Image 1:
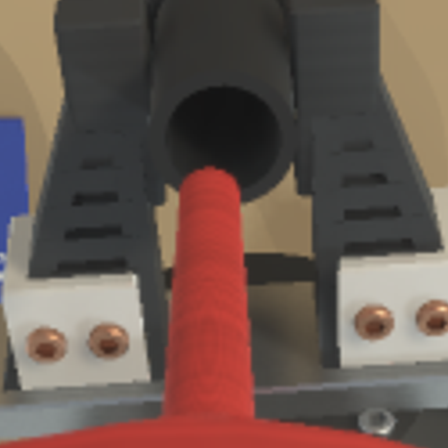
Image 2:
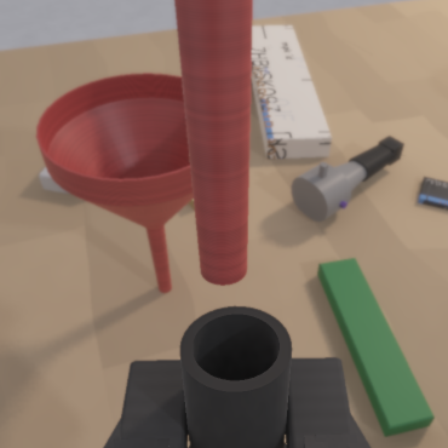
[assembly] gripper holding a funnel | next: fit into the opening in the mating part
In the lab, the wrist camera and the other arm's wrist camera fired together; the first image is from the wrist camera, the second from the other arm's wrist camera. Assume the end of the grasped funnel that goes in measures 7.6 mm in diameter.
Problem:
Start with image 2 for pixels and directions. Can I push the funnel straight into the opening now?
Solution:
Yes. It's lined up and straight, so push it straight in.

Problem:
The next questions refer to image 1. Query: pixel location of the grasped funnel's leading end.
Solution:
x=209, y=195

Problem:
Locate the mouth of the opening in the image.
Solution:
x=223, y=140

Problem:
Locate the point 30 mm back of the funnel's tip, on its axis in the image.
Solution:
x=208, y=368

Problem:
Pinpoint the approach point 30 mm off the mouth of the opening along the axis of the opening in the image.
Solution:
x=226, y=286

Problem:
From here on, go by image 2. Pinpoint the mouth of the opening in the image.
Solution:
x=236, y=345

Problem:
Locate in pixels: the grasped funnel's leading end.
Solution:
x=223, y=269

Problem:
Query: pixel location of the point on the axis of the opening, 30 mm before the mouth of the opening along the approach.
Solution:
x=234, y=157

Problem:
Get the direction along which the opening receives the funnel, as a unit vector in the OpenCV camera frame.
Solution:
[-0.02, 0.81, 0.58]

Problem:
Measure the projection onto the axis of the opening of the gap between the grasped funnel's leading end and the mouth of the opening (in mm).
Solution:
13.6 mm

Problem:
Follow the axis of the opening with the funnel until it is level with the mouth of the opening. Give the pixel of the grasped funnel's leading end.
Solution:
x=226, y=341

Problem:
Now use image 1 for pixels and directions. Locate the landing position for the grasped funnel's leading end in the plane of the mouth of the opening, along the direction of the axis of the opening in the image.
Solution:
x=209, y=135
